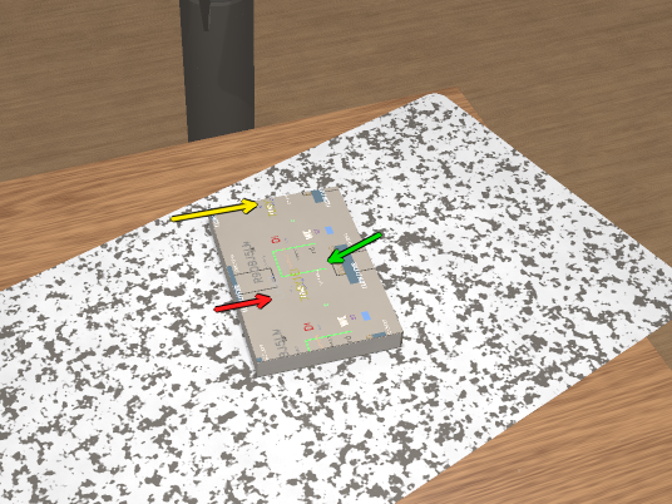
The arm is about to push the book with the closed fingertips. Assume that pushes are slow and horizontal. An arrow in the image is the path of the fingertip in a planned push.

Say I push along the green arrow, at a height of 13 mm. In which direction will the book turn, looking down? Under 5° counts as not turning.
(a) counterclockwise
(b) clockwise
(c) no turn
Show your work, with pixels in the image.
The push goes from (379, 234) to (330, 260).
In the image, it goes mostly left.
The center of mass is at (300, 274).
The push's line passes through the center of mass.
Pushing left, through the center of mass, slides it with almost no turn.
Answer: c
